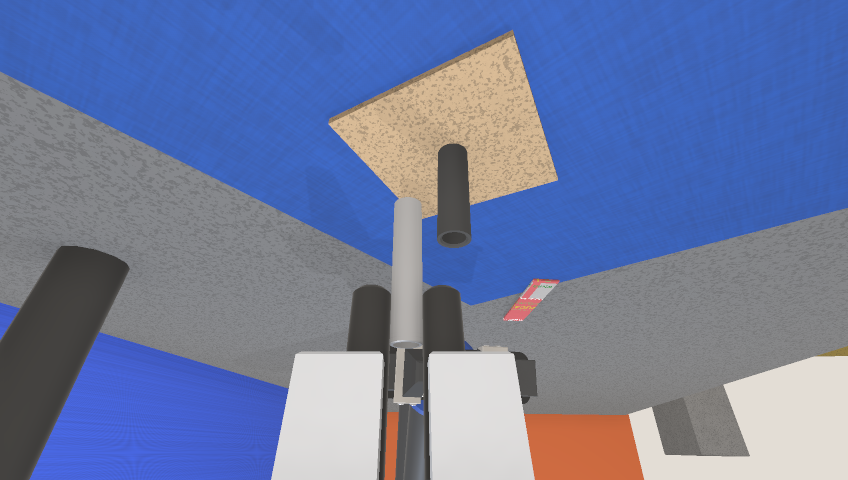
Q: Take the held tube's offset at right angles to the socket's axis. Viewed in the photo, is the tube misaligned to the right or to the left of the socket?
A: Left
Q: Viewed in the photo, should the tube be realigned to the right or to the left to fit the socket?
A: Right
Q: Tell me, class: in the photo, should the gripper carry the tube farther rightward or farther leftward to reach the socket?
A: It should carry it farther rightward.
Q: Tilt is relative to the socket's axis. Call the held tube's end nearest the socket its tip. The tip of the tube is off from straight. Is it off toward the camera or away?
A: toward
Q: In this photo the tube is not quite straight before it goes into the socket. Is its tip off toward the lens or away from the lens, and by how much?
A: Toward the lens, 2°
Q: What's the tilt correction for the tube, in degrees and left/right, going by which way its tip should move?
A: 2° right
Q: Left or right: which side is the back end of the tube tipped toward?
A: Right
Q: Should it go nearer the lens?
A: No
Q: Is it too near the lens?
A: Yes
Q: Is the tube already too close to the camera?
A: Yes
